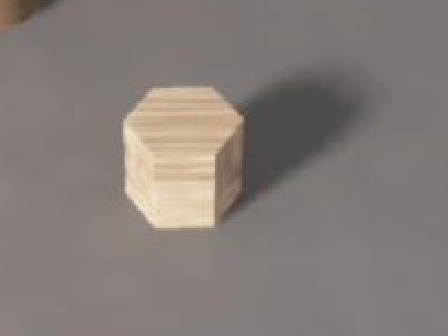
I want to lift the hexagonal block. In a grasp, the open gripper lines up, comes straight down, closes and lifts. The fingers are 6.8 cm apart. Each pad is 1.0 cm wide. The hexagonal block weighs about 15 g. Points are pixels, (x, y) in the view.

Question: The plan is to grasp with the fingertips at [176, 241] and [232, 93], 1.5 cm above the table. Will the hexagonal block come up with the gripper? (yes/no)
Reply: yes
